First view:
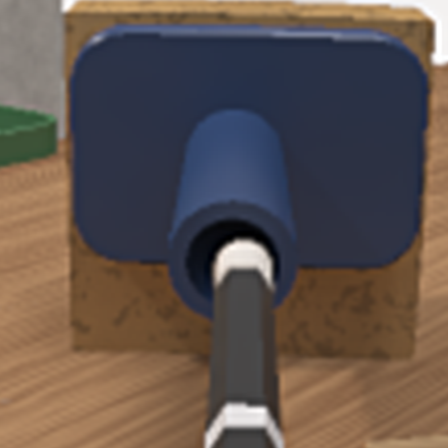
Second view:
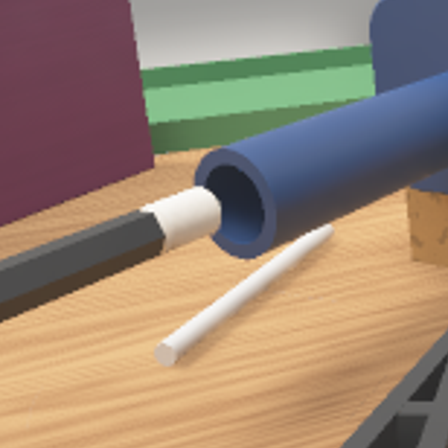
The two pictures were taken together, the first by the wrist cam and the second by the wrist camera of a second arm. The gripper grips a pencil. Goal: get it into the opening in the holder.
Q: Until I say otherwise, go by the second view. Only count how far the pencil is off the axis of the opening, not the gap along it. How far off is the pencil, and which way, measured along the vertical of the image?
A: 0.8 mm toward the top

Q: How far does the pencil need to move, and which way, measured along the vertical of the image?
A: 0.8 mm toward the bottom

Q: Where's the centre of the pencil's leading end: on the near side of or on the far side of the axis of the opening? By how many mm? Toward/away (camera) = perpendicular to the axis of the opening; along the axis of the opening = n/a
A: Near side, 1.8 mm

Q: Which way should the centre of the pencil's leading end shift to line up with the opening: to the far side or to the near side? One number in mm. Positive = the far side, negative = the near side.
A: 1.8
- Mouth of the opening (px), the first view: (232, 263)
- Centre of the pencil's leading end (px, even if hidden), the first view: (243, 265)
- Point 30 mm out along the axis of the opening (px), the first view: (231, 340)
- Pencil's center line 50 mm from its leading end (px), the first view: (244, 421)
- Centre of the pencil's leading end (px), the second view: (209, 208)
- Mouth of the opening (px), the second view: (233, 204)
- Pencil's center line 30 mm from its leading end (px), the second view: (9, 287)
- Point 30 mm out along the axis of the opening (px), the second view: (48, 279)
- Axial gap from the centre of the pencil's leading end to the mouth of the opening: 5.7 mm
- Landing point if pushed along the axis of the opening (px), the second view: (239, 196)
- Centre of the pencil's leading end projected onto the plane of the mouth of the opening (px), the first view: (243, 253)

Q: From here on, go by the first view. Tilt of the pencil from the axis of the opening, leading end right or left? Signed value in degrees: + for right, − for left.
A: 0.0

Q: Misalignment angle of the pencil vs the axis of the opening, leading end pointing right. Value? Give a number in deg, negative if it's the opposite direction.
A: 0.0
